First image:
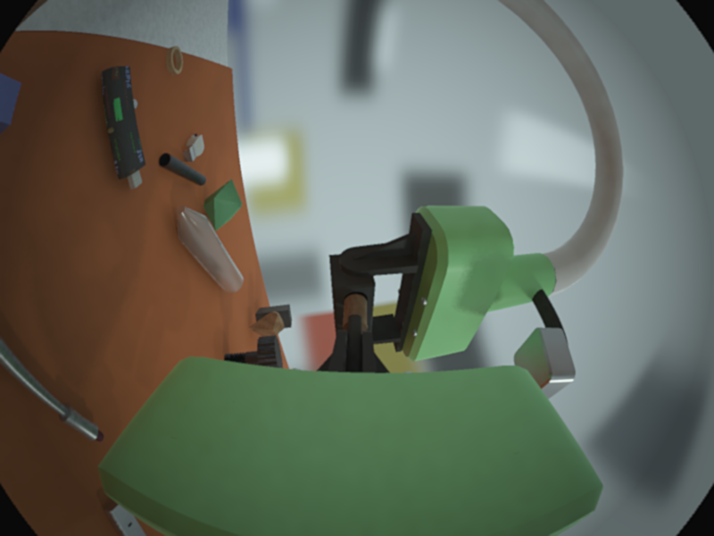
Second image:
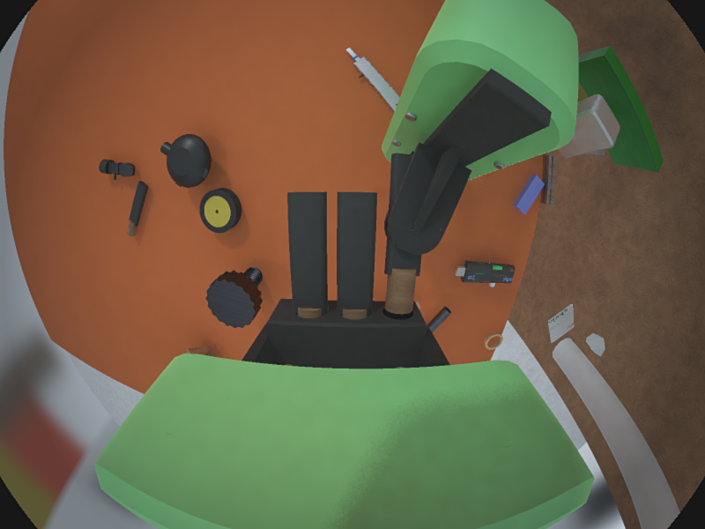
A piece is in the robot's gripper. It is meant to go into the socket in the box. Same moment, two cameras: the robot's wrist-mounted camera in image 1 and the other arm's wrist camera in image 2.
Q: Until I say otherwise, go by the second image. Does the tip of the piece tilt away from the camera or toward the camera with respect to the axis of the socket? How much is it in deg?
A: toward, 9.5°
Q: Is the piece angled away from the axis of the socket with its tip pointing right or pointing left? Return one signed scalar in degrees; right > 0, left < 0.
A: -0.3
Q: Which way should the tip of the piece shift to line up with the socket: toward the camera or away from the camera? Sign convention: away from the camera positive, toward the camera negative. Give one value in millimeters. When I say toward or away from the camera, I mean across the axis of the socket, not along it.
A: 0
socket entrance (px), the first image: (355, 300)
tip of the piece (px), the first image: (355, 301)
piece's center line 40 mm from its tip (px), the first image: (353, 362)
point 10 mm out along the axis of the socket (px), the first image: (357, 313)
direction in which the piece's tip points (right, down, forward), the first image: [0.02, -0.63, 0.78]
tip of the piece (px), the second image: (398, 309)
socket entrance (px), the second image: (398, 311)
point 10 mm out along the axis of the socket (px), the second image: (400, 292)
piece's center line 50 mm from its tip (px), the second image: (407, 198)
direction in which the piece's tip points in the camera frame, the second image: [-0.06, 0.99, 0.15]
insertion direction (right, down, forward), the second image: [-0.02, 0.95, 0.31]
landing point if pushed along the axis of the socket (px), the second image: (398, 311)
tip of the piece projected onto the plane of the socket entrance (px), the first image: (355, 300)
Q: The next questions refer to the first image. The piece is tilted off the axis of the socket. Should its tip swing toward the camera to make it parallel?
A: yes
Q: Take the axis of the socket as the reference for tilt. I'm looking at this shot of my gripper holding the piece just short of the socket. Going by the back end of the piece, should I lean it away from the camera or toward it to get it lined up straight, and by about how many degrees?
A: Away from the camera, 3.5°
